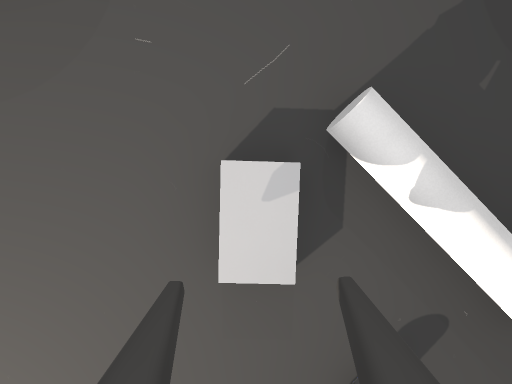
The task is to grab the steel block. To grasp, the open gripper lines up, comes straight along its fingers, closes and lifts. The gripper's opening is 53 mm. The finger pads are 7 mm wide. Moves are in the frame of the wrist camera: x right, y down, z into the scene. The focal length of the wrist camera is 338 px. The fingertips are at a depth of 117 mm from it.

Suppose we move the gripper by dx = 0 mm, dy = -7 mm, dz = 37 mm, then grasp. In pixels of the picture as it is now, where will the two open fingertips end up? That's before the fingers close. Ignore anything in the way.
(200, 248) and (316, 246)

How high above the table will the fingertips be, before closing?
6 mm

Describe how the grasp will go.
It's held firmly, and lifts cleanly.
